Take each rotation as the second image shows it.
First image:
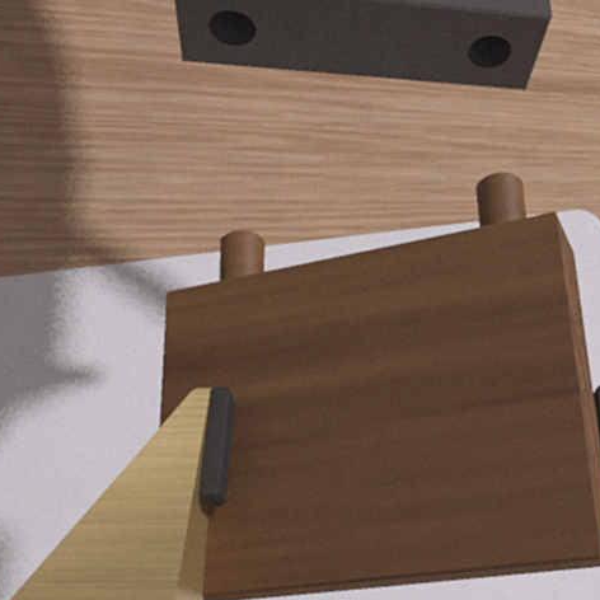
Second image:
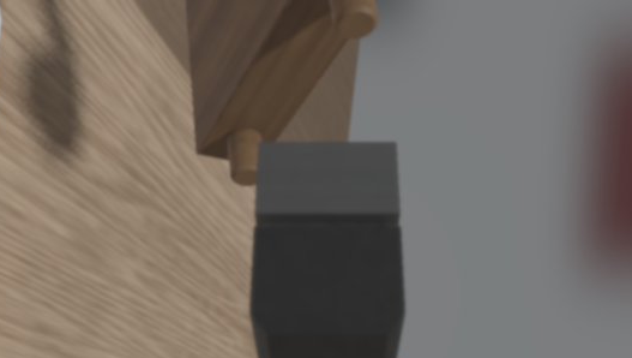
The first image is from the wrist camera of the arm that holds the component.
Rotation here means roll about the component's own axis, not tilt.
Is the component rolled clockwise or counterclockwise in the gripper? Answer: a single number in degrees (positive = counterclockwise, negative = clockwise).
-20
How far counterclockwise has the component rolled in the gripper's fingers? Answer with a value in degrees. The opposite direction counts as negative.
-20
